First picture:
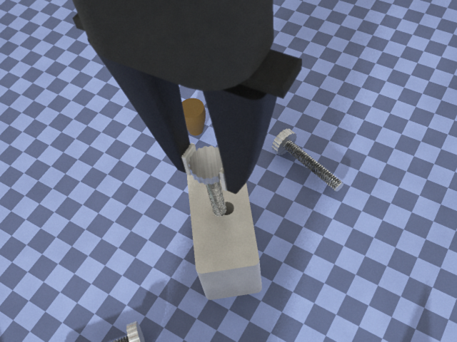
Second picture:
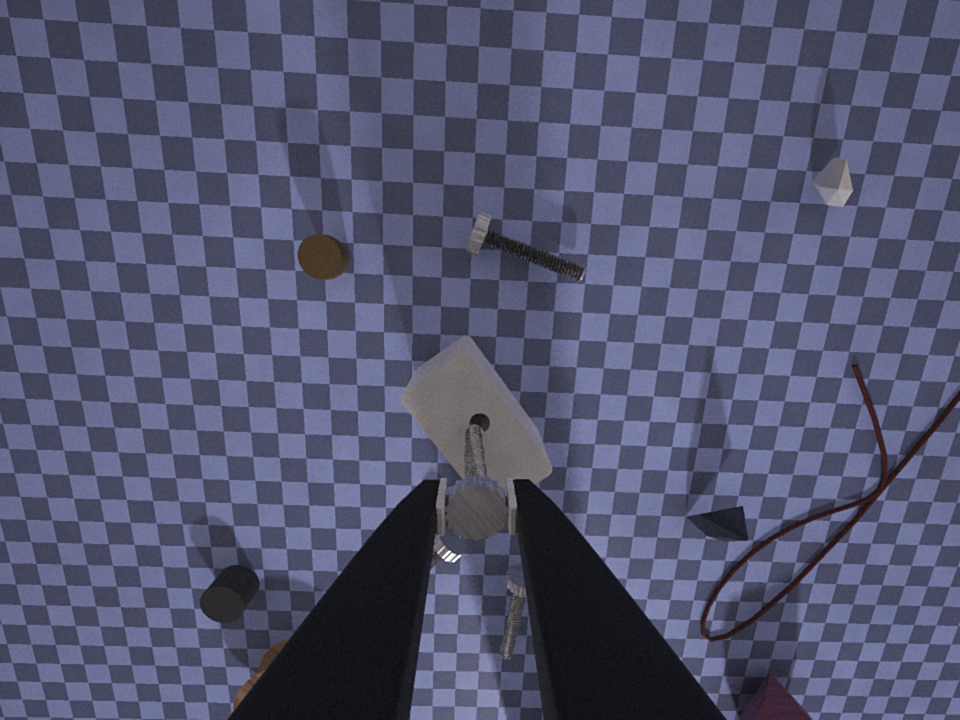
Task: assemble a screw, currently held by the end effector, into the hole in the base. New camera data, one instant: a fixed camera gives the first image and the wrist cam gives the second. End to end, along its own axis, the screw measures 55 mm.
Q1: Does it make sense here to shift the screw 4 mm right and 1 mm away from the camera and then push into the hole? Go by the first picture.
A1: Not yet. Swing the screw's rear end 3° away from the camera, pivoting on its tip. Then make that move, and slide it straight in.
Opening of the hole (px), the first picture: (226, 208)
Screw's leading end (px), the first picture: (219, 210)
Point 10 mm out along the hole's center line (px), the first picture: (224, 199)
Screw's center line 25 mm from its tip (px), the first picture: (214, 190)
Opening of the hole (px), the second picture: (479, 423)
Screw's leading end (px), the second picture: (474, 432)
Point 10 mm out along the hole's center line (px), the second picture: (479, 432)
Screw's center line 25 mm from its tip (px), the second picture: (475, 462)
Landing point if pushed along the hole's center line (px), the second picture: (474, 431)
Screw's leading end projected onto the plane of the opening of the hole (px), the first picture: (219, 211)

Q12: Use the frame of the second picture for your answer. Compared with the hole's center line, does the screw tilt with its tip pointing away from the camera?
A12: No

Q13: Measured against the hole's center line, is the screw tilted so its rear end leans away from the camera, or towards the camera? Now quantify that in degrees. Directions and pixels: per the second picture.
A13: 3° away
